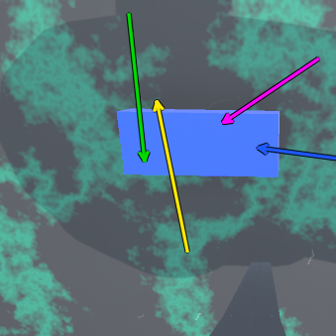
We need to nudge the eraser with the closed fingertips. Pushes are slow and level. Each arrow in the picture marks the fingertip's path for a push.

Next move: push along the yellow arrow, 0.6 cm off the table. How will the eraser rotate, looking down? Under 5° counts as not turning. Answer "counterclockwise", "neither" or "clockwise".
clockwise

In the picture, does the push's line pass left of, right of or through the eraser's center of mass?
Left of it

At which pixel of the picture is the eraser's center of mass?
(203, 142)

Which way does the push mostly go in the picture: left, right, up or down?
up
